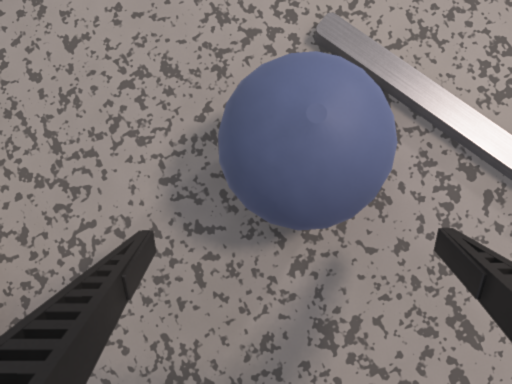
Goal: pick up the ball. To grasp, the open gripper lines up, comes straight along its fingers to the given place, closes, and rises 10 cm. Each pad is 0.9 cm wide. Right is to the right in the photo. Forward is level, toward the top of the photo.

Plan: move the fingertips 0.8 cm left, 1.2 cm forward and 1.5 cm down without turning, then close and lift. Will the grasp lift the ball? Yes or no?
No

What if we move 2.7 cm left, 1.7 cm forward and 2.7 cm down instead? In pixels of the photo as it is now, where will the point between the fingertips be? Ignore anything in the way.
(226, 200)

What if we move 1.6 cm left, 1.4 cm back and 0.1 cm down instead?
(248, 280)
